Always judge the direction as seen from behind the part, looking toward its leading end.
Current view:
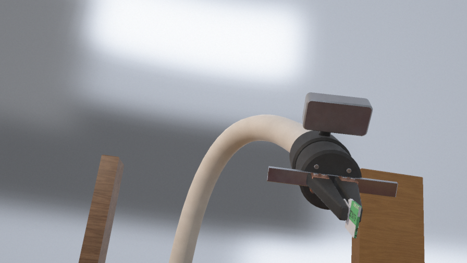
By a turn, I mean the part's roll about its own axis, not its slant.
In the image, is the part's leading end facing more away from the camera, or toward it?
toward

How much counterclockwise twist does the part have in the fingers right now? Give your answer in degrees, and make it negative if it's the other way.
2.5
